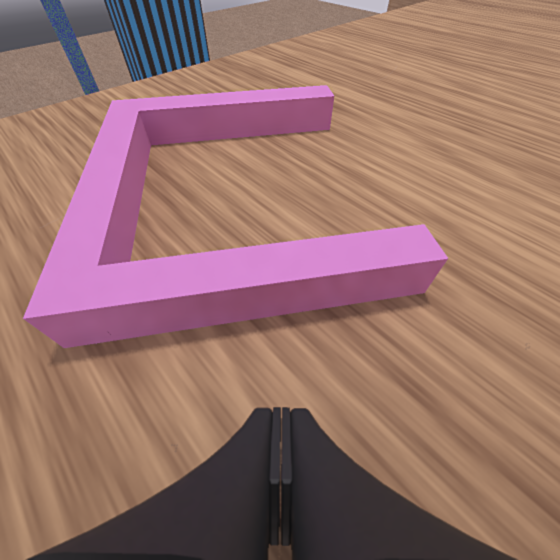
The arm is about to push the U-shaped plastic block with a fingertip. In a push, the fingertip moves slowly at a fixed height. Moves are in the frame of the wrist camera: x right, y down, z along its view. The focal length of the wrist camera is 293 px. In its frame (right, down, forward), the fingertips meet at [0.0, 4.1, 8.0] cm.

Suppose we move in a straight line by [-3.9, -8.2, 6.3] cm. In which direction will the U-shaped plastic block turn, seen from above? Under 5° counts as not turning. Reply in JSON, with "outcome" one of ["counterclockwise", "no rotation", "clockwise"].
{"outcome": "no rotation"}

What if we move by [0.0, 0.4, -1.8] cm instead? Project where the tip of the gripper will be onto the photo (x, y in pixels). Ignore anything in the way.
[281, 500]

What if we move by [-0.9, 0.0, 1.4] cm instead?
[253, 410]
